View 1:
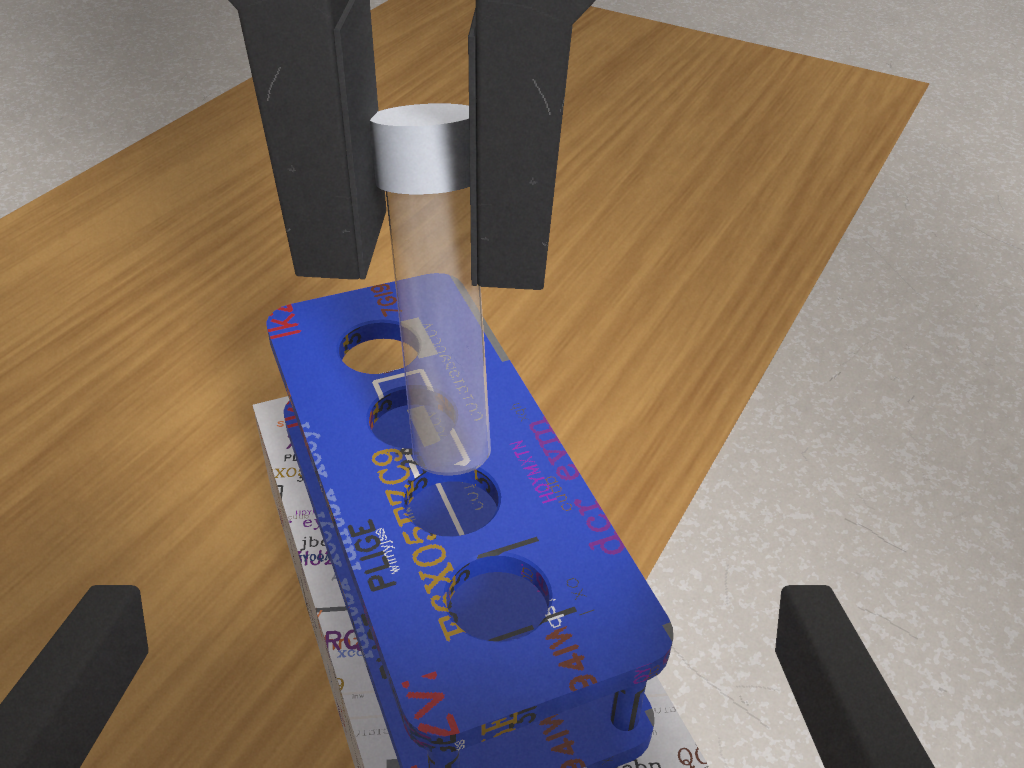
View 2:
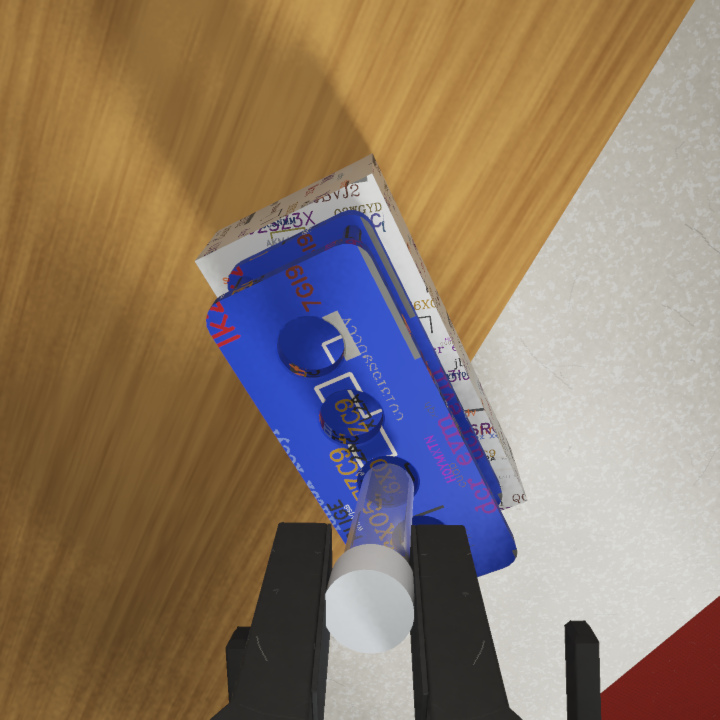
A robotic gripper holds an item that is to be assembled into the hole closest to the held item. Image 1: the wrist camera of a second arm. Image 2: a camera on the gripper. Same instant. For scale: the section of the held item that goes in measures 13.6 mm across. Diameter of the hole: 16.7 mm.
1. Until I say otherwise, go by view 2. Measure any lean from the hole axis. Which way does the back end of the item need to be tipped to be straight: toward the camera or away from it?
The back end needs to be tipped away from the camera.
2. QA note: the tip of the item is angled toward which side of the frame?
Right
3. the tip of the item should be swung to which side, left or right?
left
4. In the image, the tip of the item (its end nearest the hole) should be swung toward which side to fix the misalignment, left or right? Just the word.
left
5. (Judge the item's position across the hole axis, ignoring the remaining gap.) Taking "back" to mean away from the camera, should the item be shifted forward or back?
back
